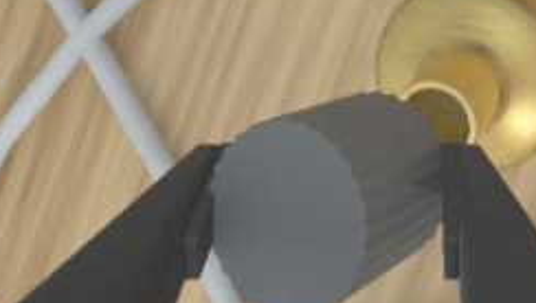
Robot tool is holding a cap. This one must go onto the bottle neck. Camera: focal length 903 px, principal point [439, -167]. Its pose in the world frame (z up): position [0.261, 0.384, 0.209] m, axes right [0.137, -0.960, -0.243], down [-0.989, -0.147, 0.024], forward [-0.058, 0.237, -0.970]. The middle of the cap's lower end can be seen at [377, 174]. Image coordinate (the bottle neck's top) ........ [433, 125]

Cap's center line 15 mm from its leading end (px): [317, 202]
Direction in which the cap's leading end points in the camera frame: [0.43, 0.11, 0.90]
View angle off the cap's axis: 32°
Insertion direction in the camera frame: [0.24, -0.02, 0.97]
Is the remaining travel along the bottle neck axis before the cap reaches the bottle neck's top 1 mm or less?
No
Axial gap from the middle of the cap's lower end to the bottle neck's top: 31 mm
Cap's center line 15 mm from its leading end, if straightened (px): [339, 222]
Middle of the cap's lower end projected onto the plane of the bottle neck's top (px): [433, 104]
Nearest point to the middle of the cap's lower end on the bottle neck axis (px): [378, 200]
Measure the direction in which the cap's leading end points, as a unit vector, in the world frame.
[-0.10, -0.22, -0.97]
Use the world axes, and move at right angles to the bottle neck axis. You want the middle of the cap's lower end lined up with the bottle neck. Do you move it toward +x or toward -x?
-x
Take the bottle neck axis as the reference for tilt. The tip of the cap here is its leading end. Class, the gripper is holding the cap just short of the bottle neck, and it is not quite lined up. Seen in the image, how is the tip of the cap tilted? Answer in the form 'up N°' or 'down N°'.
down 8°
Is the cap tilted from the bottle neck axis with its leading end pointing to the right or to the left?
Right
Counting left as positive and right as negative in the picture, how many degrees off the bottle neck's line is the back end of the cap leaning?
12°
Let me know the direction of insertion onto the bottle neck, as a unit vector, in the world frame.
[0.00, 0.00, -1.00]
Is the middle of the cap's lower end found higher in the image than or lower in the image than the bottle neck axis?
Higher
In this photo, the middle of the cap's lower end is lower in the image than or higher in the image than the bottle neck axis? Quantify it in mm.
Higher, 4 mm
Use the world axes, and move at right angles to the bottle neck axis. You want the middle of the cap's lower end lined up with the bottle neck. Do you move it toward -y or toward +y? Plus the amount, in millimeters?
-y, 1 mm
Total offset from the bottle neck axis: 4 mm
